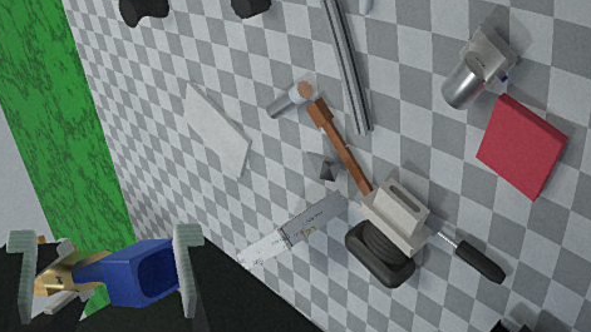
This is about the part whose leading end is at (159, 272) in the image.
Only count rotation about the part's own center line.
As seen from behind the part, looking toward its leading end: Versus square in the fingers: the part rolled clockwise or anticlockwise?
Anticlockwise

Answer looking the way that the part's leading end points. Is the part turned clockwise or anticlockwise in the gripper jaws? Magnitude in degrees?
11° anticlockwise

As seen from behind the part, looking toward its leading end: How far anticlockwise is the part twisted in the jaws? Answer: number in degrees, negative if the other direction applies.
11

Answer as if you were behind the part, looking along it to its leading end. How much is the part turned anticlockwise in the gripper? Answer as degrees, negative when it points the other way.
11
